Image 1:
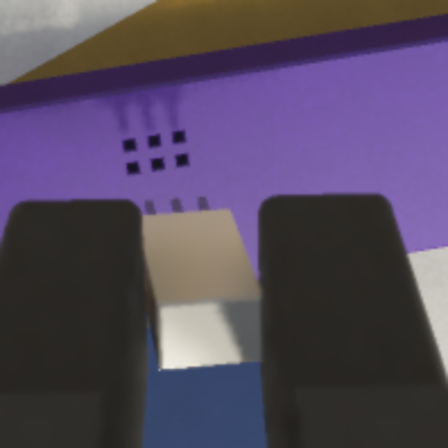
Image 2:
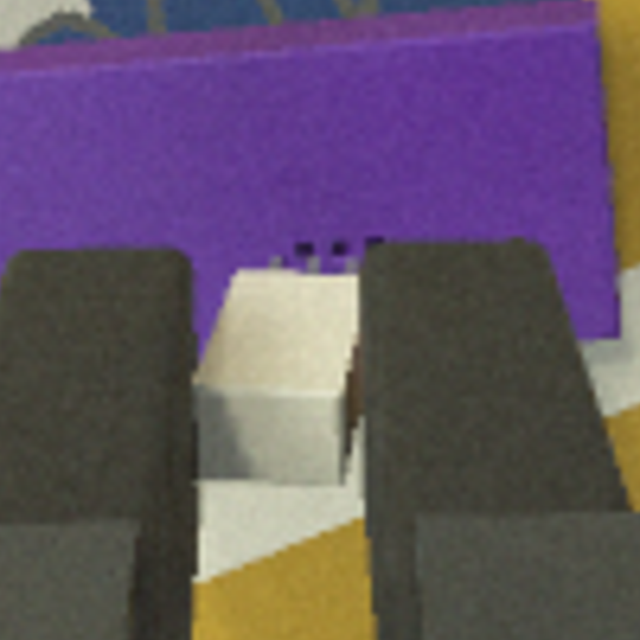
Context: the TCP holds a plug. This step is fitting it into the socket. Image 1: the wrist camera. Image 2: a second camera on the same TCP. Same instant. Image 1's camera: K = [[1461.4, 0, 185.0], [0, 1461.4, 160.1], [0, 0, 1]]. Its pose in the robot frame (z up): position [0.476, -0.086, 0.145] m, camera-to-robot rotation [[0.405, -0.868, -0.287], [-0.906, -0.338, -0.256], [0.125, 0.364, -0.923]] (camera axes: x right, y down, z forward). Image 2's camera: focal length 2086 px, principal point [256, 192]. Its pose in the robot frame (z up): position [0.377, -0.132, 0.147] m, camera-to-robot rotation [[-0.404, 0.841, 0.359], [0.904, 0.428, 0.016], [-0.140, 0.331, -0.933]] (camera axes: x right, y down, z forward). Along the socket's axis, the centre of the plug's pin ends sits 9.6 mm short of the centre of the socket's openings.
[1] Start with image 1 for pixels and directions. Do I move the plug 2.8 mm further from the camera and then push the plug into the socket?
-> No. That move goes the wrong way. Roll the plug 6 degrees anticlockwise, as seen from its tail end. Shift the plug 2.8 mm nearer to the camera. Then guide it straight in.

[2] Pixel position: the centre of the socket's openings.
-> [155, 152]

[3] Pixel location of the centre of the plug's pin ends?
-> [175, 214]

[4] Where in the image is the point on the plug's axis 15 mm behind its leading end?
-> [196, 283]

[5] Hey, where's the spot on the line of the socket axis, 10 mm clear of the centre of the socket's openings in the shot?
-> [167, 190]

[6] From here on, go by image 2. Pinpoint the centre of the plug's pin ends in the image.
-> [315, 279]

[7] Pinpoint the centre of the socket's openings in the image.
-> [342, 265]

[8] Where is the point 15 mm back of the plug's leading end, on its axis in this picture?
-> [287, 371]

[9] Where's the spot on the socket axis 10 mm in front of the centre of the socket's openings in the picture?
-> [327, 319]

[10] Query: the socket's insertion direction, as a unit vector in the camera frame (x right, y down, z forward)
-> [0.14, -0.33, 0.93]

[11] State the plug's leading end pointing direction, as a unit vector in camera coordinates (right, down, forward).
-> [0.14, -0.33, 0.93]

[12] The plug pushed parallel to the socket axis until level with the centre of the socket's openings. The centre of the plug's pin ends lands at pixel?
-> [330, 230]

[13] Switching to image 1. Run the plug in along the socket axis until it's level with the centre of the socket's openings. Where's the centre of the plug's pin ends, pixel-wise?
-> [164, 177]
